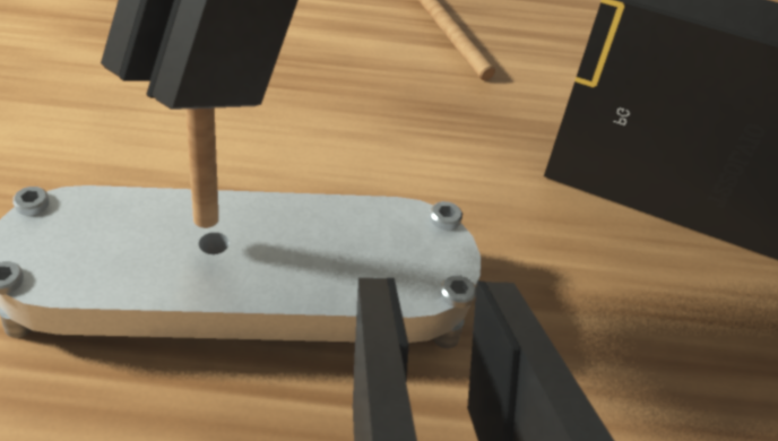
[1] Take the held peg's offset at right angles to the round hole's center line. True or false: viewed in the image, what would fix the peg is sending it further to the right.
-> True
